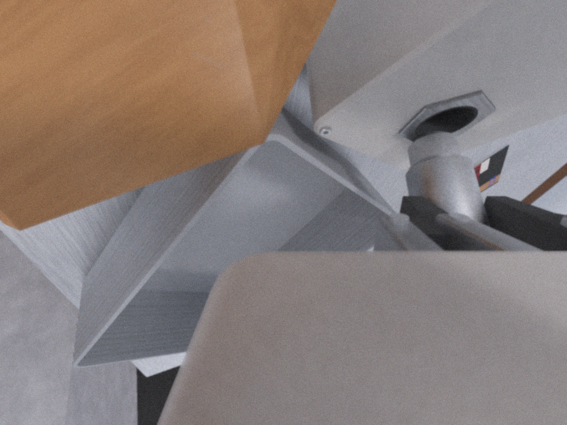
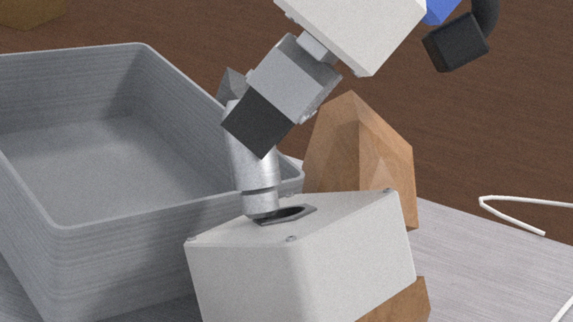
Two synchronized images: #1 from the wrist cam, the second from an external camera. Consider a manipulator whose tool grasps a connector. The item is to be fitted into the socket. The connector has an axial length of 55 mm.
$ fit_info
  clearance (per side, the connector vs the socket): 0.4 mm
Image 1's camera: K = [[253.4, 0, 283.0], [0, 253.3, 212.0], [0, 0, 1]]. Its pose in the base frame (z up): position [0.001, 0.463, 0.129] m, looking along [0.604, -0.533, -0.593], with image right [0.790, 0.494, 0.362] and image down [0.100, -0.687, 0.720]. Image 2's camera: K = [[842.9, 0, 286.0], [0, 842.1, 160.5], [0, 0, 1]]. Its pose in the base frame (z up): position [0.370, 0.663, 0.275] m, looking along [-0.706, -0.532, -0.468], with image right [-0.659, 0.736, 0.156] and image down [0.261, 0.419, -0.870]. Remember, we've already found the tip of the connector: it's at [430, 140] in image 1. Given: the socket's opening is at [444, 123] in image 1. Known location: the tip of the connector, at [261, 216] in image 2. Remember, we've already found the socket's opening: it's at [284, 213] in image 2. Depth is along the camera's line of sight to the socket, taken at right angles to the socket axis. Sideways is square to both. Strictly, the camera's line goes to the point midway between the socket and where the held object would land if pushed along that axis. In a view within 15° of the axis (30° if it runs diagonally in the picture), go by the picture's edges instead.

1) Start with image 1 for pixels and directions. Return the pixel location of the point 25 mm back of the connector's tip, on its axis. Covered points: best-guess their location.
[442, 196]
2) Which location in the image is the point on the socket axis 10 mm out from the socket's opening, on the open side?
[451, 147]
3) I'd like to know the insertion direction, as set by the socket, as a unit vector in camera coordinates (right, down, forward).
[-0.07, -0.96, 0.25]
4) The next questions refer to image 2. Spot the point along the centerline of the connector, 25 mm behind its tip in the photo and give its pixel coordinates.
[253, 162]
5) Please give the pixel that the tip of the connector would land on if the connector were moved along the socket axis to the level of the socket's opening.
[262, 217]
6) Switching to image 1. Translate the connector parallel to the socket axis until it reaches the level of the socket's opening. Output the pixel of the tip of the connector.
[429, 138]
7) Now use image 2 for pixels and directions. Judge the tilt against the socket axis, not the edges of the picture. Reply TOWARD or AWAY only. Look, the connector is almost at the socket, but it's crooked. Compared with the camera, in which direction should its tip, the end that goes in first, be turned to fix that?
AWAY
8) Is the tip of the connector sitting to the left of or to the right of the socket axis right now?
Left
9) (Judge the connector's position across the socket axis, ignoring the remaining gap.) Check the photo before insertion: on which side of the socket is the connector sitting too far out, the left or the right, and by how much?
The left, 10.3 mm
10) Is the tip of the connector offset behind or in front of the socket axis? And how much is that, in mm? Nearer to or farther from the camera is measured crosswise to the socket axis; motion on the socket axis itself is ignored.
Behind, 1.4 mm
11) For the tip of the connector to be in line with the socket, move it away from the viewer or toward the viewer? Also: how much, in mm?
Toward, 1.4 mm
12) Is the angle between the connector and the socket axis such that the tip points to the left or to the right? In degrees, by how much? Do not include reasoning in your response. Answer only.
Left, 5 degrees
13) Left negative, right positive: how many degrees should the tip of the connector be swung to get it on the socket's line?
5°
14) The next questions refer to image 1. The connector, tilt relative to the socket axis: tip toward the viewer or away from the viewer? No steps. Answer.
Away
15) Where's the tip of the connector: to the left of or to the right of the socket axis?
Left
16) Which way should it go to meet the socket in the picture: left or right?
Right
